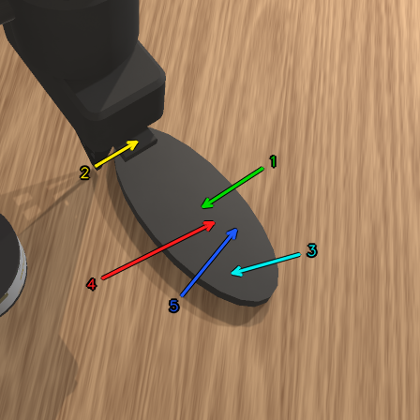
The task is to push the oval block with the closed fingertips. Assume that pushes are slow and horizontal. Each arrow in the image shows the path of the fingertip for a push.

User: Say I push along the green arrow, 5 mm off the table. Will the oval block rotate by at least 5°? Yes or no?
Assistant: No
